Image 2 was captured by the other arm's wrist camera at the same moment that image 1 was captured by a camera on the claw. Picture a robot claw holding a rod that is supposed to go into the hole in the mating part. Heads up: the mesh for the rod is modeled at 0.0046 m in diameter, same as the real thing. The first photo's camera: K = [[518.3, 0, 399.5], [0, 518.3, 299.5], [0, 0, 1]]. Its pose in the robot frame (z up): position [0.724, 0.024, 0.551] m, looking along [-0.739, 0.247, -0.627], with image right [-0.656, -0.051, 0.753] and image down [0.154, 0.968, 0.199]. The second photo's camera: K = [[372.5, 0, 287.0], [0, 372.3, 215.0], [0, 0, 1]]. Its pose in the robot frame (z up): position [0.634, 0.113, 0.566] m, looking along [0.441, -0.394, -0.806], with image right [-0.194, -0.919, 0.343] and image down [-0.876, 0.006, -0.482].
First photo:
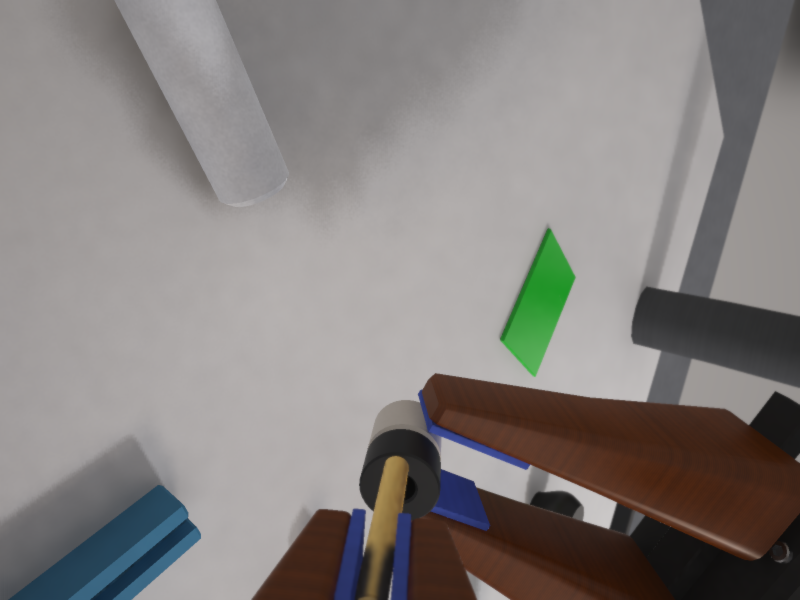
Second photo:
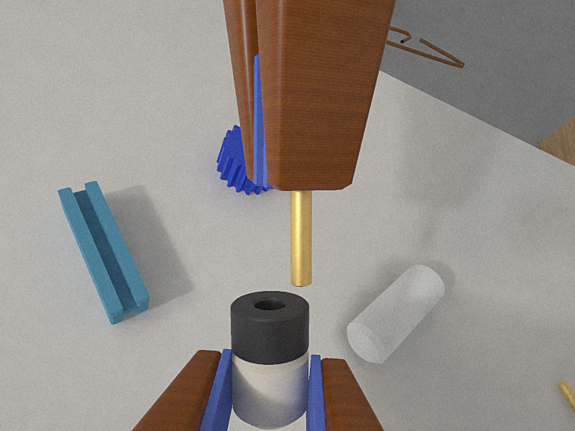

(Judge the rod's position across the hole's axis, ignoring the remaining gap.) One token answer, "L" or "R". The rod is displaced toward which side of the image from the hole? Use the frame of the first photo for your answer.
L
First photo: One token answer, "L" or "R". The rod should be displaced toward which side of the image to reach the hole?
R
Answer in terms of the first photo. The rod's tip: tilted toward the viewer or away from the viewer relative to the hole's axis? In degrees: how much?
0 degrees
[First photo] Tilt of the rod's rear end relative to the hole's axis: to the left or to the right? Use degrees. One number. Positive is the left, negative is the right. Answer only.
1
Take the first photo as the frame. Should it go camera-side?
No.
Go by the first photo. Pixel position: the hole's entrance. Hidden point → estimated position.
[399, 488]
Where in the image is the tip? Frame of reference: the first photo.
[396, 466]
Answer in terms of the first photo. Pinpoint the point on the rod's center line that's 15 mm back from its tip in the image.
[386, 520]
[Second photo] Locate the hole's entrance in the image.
[270, 303]
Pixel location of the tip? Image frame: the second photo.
[301, 283]
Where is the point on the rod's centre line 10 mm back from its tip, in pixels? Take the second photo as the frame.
[300, 238]
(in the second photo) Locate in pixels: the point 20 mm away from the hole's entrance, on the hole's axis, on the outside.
[269, 207]
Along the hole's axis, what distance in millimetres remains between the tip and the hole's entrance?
3.1 mm
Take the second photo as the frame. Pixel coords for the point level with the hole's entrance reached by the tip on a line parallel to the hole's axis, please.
[300, 297]
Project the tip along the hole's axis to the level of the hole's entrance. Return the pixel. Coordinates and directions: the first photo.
[398, 456]
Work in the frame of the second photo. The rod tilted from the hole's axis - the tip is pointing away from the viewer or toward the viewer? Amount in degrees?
1 degree toward
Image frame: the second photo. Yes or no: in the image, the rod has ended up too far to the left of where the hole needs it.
No
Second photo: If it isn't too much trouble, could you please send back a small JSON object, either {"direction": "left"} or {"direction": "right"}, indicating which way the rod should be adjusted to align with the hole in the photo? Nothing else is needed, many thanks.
{"direction": "left"}
